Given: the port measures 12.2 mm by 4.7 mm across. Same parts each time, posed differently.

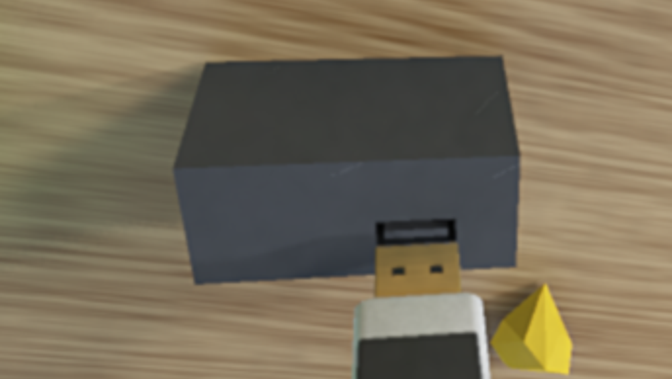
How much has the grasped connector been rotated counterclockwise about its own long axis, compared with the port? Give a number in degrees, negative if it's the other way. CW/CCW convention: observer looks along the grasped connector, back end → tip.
0
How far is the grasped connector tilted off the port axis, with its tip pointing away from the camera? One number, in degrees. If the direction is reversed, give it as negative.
0
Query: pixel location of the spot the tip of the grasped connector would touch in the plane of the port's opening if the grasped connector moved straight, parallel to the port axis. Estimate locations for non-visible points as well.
(416, 232)
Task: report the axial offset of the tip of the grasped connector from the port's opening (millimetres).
5.5 mm

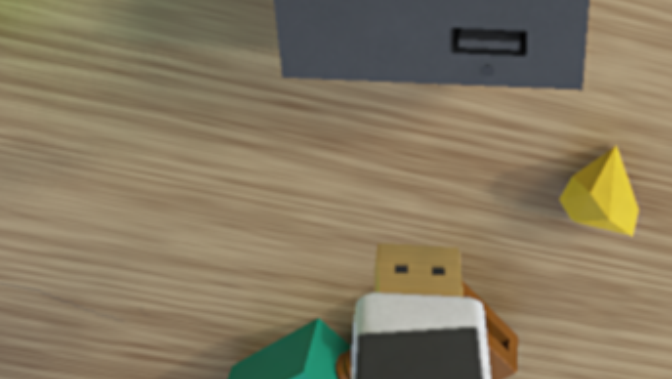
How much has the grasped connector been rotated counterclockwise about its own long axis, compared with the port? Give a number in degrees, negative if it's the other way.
-8
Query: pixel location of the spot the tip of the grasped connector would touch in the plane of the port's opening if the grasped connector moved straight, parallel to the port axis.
(434, 150)
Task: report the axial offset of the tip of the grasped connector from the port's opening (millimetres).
27.2 mm

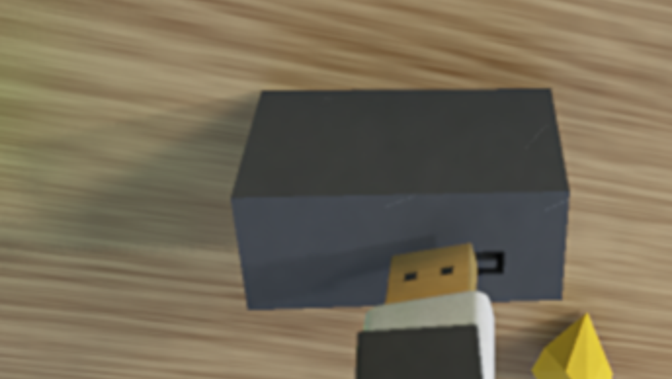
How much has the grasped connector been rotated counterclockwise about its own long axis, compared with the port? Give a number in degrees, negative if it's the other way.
12
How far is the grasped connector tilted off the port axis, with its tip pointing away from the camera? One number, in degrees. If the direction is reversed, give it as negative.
1
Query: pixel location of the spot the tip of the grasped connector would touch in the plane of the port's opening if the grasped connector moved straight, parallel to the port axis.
(434, 244)
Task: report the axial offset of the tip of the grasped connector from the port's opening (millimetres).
3.6 mm

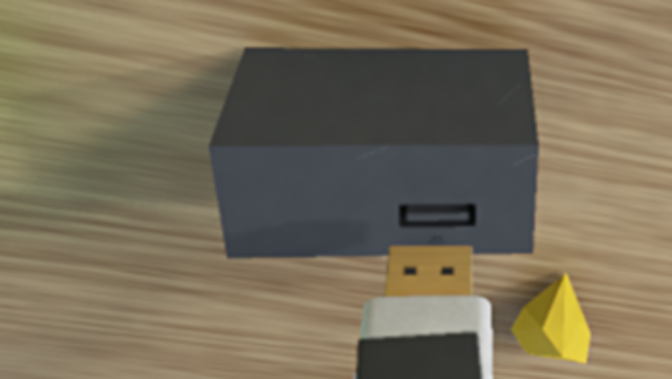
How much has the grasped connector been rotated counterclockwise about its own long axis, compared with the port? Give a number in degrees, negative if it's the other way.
0
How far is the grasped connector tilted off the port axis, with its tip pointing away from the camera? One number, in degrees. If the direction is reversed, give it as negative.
0
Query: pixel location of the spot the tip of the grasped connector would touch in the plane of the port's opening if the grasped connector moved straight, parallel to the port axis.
(432, 208)
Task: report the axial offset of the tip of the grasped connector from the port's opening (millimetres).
11.5 mm

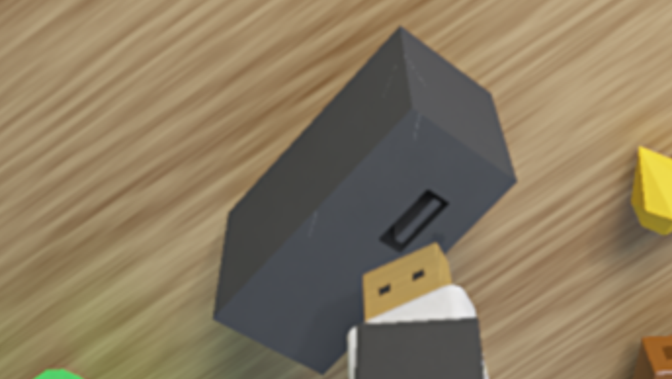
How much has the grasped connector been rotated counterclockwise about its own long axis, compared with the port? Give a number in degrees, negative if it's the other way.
-24
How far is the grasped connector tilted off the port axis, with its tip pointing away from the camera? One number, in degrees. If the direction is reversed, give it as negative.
0
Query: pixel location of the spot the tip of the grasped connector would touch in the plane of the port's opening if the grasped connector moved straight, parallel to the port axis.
(400, 223)
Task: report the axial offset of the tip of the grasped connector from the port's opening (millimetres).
11.5 mm

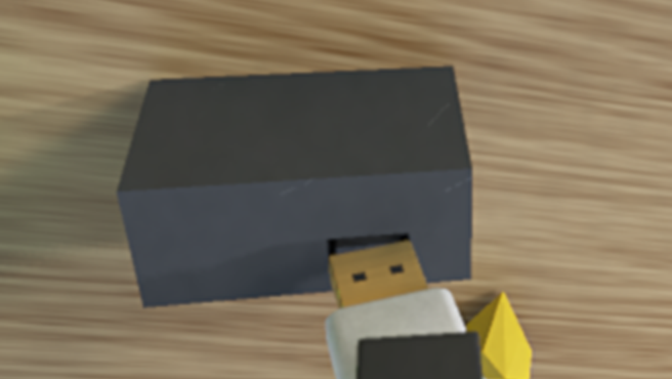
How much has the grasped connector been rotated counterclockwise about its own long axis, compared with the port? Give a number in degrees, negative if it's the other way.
0
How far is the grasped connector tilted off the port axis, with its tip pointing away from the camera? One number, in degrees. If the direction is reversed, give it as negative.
0
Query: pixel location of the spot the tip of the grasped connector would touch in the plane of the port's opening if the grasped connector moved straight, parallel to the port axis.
(369, 237)
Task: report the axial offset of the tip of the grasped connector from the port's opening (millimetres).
4.8 mm
